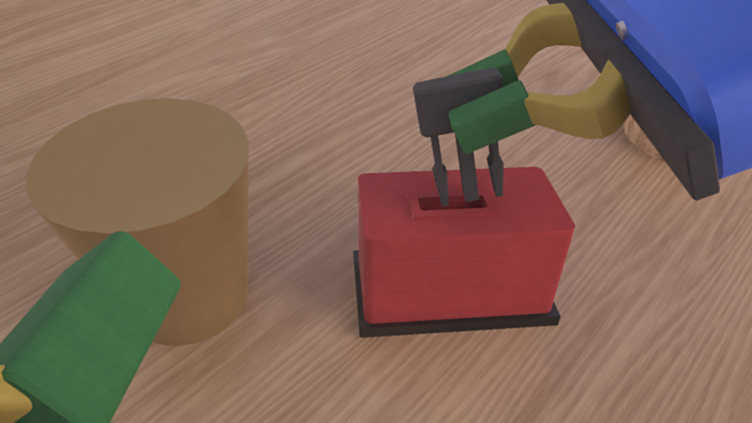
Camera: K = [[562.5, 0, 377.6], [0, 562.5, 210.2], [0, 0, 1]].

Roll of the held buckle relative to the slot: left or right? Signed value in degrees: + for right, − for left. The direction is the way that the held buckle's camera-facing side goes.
-3
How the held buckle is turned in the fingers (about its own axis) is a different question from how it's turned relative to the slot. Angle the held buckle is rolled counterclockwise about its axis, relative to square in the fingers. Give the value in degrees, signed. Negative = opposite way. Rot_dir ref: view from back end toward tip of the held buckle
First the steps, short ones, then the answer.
Across its tip, its midline runs from [440, 201] to [501, 190]
Square in the fingers, that would run from [440, 201] to [501, 191]
So it's rolled about 1° counterclockwise
=> 1
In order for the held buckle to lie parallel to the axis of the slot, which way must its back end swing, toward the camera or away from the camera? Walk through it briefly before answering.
If it were straight, the held buckle would be seen about 55° from end-on
It's seen about 59° from end-on
Its back end leans 59 - 55 = 4° away from the camera, so its tip points toward the camera
=> toward
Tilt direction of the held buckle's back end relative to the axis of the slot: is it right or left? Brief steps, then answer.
Tip at [470, 196]
30 mm back along its center line: [461, 119]
If it were straight, that would be at [481, 122]
The difference has a component of 20.4 px left
At about 3.04 px/mm, that's 20.4 / 3.04 = 6.7 mm
Its back end leans asin(6.7 / 30) = 13° that way, so its tip points right
=> left
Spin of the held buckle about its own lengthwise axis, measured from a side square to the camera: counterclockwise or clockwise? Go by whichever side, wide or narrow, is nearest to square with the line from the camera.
counterclockwise
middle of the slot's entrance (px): [452, 202]
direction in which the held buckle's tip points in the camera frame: [0.19, 0.84, 0.51]
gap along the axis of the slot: 3.3 mm
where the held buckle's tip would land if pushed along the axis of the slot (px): [469, 203]
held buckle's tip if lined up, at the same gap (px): [453, 195]
